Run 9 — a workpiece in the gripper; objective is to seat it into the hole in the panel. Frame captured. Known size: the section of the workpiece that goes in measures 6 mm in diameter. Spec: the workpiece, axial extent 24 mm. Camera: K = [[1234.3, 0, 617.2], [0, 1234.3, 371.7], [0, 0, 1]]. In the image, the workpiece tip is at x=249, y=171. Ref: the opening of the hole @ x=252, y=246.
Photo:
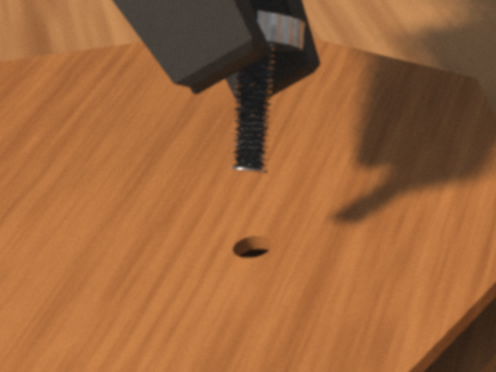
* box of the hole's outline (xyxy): [232, 235, 272, 258]
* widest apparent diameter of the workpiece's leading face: 38 px
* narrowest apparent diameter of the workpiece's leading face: 1 px
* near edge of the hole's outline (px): x=254, y=257
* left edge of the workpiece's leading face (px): x=230, y=169
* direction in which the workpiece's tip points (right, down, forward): [-0.09, 0.99, 0.12]
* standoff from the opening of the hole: 15 mm
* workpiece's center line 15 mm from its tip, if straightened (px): x=228, y=86
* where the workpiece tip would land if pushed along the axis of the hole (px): x=267, y=250

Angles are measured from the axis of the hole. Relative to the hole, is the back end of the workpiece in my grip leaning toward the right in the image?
Yes

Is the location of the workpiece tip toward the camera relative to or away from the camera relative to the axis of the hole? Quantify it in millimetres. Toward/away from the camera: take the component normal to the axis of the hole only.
2 mm toward

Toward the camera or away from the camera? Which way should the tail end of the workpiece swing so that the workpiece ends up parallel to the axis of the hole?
toward

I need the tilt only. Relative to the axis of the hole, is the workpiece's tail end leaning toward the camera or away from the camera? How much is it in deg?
31 degrees away
